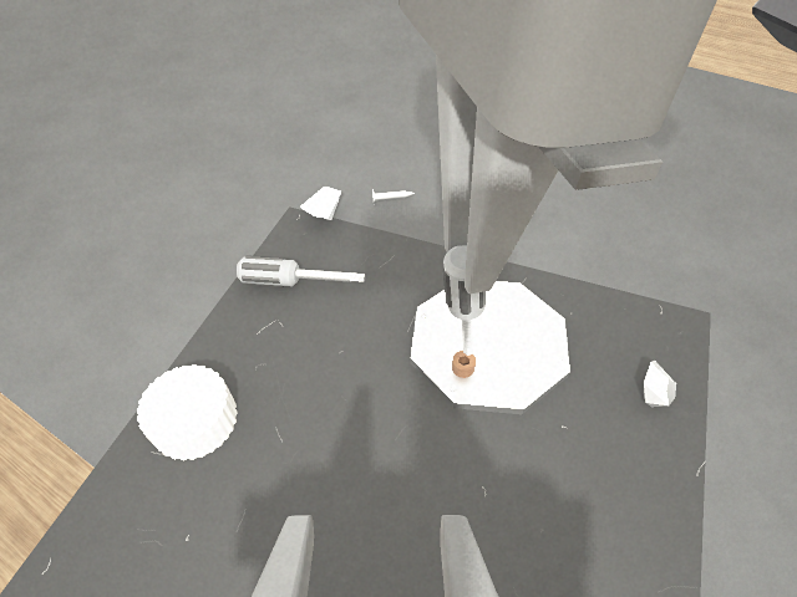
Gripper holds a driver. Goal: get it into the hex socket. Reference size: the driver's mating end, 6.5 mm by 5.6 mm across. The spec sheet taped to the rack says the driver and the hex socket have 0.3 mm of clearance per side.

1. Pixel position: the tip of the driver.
[468, 350]
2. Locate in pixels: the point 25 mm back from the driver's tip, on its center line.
[467, 329]
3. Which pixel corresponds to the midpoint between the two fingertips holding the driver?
[466, 270]
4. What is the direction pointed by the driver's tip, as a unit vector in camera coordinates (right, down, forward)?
[0.13, 0.52, 0.84]
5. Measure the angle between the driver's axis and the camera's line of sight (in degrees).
26.8
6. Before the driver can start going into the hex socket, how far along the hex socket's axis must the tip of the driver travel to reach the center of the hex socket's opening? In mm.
15.8 mm
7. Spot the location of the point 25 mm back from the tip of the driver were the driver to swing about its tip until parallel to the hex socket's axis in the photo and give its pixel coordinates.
[472, 325]
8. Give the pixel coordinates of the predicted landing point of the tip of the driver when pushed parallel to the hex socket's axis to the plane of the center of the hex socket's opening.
[466, 365]
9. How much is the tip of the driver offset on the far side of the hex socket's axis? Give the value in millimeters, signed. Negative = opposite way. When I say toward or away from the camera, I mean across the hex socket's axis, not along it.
-3.6
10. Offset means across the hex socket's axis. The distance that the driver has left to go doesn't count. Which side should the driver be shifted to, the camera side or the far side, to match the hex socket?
The far side, 3.6 mm.
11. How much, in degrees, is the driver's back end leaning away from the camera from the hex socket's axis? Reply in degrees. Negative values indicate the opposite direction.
-7.5
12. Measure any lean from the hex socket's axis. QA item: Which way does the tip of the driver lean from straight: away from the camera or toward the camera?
The tip leans 7.5° away from the camera.
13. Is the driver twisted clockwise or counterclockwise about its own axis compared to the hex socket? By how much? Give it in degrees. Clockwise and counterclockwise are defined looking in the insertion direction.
Hard to tell from this view: somewhere between 12.0 degrees clockwise and 21.0 degrees counterclockwise. A closer look or another angle would help.
